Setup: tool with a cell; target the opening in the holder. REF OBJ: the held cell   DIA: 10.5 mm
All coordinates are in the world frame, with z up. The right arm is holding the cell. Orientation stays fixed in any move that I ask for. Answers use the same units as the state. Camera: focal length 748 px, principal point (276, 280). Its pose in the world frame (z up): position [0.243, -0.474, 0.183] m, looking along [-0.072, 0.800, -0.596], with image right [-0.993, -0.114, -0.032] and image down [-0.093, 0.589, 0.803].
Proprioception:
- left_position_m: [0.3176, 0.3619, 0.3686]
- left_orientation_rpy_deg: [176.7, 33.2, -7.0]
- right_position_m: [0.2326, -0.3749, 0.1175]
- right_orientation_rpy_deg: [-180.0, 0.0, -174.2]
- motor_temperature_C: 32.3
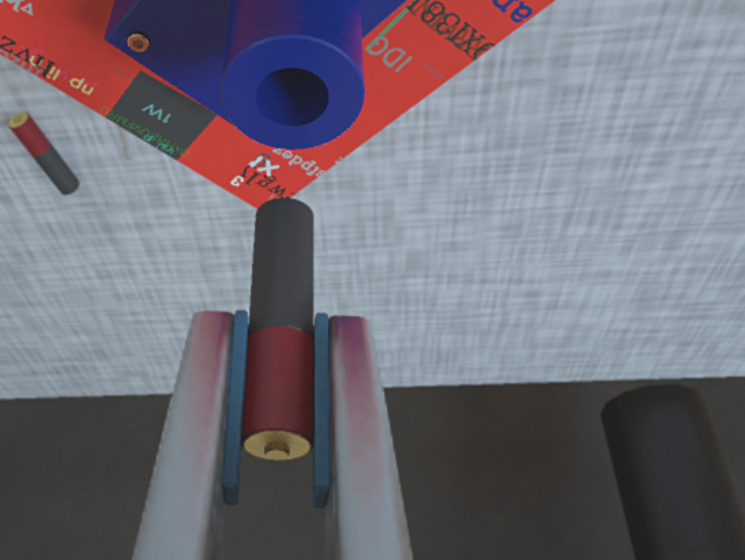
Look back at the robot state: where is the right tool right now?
[0.2326, -0.3749, 0.1175]
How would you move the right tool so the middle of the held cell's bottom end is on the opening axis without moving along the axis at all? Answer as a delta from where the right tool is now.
[0.0012, -0.0179, 0.0000]
